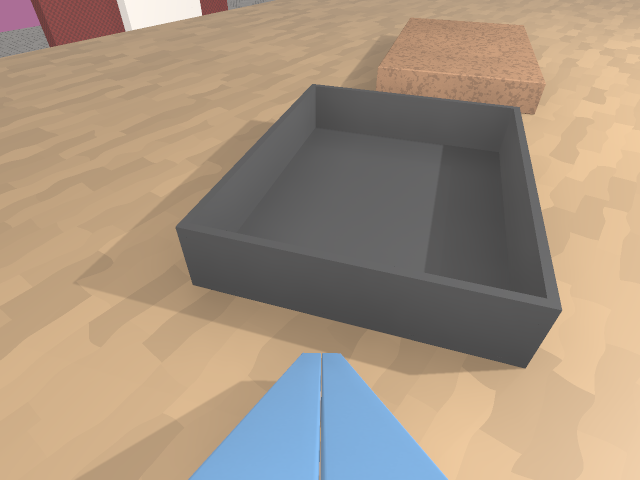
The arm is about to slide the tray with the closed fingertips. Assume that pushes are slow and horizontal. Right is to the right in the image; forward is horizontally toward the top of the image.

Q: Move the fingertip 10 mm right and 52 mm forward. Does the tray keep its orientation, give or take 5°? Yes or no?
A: Yes

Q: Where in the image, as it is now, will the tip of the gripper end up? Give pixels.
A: [342, 271]

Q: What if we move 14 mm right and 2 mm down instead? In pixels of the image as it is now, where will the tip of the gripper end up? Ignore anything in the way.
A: [359, 378]
